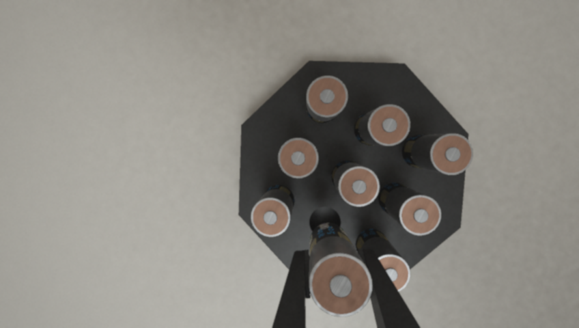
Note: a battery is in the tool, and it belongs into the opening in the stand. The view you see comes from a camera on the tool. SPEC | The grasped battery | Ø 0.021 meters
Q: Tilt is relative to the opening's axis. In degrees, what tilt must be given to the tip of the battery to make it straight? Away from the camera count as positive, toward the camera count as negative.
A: -7°
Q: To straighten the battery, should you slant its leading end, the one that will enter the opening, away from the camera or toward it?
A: toward
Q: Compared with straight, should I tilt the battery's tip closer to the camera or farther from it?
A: Closer to the camera.
